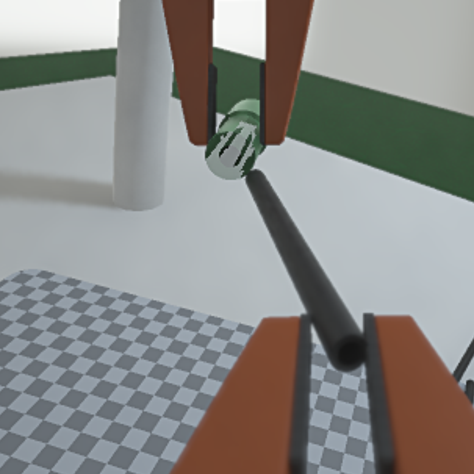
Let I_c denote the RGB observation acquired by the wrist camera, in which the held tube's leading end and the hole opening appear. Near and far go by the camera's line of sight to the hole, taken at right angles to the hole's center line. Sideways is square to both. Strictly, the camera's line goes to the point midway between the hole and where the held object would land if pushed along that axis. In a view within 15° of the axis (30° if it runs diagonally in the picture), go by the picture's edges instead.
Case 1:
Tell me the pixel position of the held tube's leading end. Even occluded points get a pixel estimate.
(255, 178)

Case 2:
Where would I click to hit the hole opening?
(230, 156)

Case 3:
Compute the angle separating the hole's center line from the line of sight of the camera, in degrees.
19°

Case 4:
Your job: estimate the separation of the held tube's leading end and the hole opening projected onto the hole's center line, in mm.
10.0 mm

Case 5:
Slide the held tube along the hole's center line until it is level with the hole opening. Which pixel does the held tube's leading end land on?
(259, 169)

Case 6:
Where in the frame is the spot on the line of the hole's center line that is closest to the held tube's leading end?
(224, 165)

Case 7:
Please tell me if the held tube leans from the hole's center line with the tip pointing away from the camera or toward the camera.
Away

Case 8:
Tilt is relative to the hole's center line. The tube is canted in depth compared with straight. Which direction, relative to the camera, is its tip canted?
Away from the camera

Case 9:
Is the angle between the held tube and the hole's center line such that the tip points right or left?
Left

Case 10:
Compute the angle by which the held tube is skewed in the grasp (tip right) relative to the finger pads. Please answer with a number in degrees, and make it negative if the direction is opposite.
-16

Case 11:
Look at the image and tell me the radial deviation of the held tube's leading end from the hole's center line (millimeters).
10.7 mm
